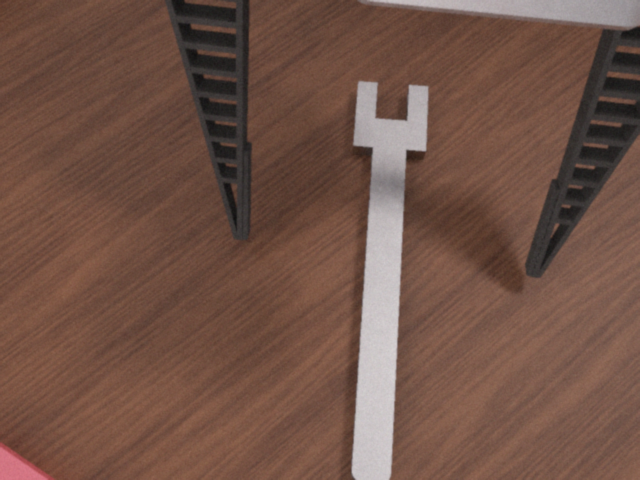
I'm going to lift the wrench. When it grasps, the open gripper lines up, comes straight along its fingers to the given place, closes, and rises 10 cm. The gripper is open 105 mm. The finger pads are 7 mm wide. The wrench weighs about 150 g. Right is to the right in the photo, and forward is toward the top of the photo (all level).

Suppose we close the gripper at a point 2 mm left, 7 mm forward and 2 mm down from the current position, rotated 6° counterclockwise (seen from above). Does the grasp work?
Yes
